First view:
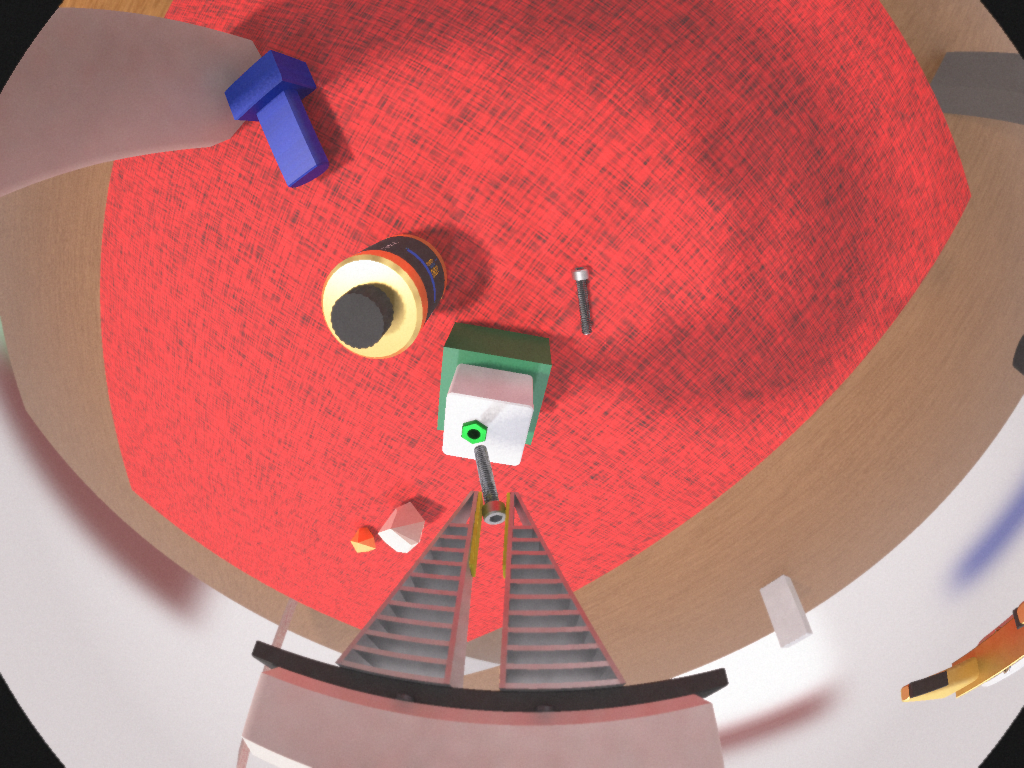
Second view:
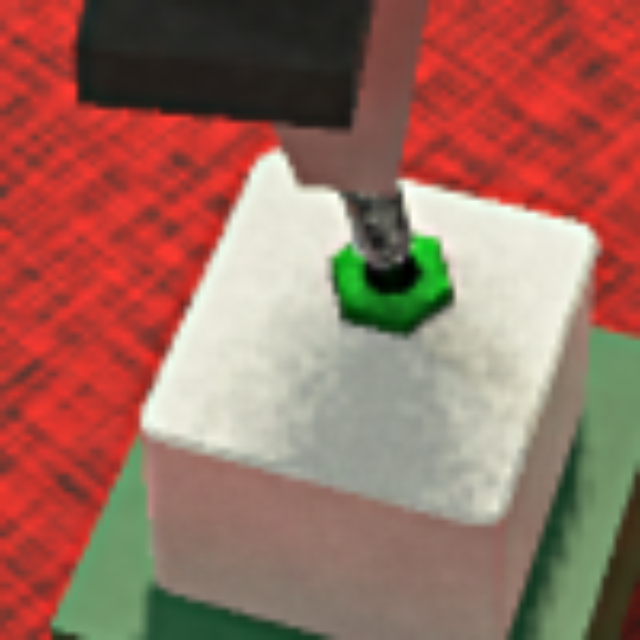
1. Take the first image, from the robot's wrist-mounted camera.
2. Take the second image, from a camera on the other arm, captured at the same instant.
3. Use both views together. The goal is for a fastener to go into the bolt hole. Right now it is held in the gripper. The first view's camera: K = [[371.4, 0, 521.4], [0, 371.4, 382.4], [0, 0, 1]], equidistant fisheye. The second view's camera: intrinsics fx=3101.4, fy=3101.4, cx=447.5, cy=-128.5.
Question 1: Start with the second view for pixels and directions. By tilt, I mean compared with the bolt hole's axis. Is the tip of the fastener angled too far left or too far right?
Too far right
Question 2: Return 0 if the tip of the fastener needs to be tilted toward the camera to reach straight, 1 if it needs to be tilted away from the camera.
0
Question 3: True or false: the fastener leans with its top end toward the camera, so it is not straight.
True
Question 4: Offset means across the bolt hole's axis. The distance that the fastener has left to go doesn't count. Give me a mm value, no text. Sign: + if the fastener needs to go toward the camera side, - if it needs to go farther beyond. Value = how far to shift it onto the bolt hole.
-3.9
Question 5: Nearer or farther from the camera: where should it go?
farther
